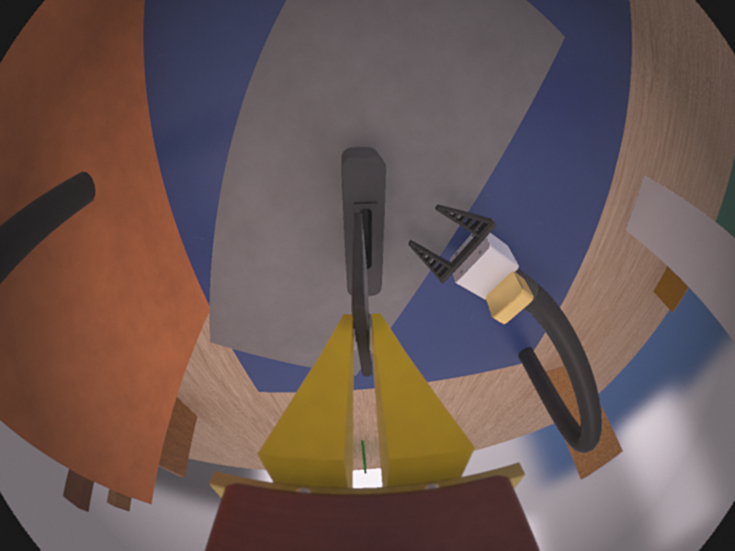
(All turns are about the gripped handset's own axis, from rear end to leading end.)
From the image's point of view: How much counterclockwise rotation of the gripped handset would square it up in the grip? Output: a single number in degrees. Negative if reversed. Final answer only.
-4
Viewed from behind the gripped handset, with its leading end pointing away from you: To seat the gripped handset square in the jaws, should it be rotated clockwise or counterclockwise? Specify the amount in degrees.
4° clockwise
